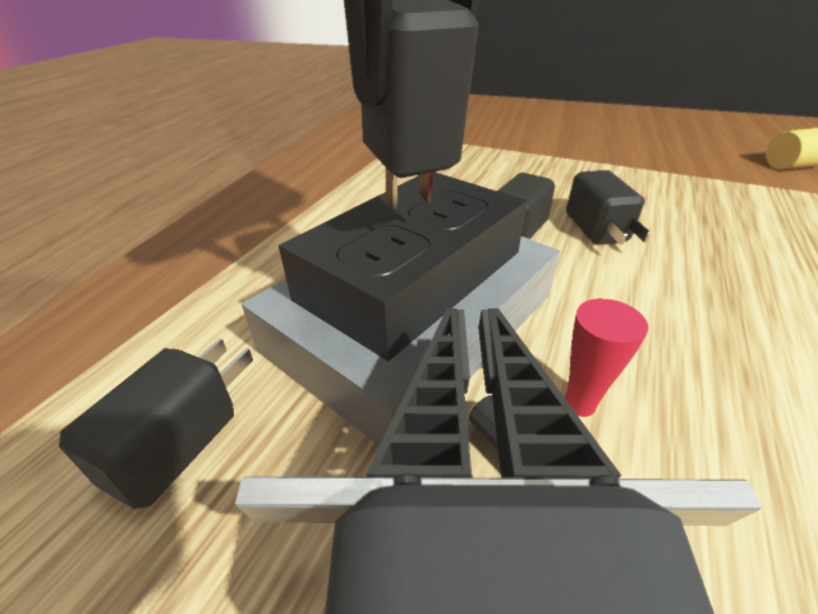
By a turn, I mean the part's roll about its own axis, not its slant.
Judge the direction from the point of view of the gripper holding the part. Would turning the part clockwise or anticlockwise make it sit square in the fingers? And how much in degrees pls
19.6° anticlockwise
